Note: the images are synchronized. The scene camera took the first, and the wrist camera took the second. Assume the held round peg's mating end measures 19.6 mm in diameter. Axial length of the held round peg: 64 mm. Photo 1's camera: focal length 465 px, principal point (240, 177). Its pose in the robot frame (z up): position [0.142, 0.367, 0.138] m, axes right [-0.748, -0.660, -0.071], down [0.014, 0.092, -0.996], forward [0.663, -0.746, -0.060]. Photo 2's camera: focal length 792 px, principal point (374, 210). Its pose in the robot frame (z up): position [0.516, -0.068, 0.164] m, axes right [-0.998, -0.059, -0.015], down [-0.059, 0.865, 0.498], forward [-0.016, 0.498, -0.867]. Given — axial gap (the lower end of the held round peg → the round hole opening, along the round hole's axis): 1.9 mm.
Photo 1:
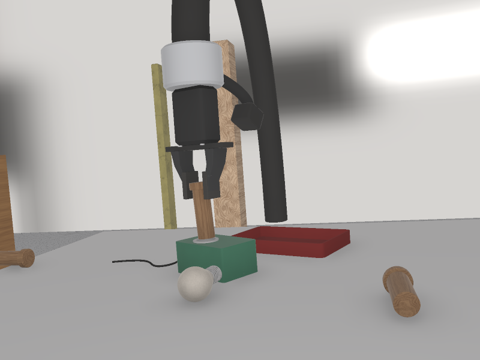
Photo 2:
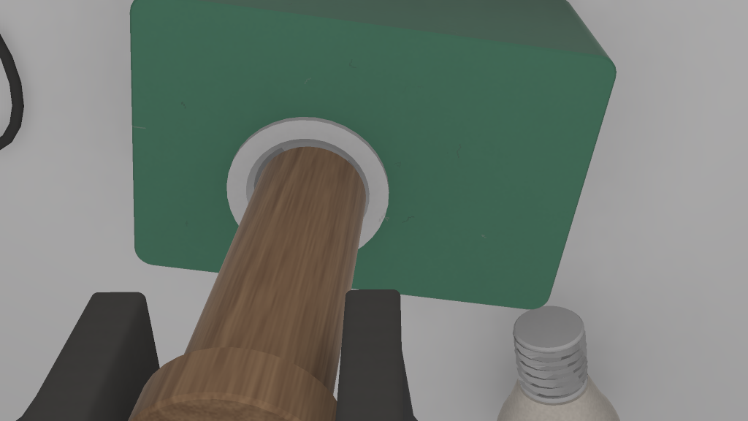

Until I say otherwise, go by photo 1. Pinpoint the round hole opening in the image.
(205, 239)

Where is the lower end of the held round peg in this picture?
(206, 237)

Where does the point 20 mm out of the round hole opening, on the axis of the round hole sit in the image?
(204, 222)

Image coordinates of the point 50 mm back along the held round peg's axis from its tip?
(201, 194)

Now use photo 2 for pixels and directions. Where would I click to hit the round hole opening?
(307, 195)

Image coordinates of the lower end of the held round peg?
(311, 196)

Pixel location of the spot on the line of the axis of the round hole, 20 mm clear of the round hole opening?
(296, 255)

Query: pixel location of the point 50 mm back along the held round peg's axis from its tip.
(254, 390)

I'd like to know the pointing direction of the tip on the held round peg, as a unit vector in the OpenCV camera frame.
[0.08, -0.50, 0.86]

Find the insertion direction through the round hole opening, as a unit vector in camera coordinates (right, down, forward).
[0.02, -0.50, 0.87]

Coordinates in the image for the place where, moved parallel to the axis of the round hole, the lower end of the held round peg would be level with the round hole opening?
(312, 191)

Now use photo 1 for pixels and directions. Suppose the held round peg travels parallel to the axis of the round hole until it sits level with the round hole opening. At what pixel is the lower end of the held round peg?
(206, 239)

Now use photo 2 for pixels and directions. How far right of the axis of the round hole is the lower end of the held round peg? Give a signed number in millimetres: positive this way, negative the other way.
0.7

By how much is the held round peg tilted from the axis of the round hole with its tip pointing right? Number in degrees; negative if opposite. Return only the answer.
3.3

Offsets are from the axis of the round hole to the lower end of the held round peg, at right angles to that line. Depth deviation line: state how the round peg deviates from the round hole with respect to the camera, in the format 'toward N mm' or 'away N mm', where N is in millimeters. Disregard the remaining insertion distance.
toward 1.0 mm

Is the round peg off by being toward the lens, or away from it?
Toward the lens, 1.0 mm.

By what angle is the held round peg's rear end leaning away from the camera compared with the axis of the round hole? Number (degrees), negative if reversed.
1.0
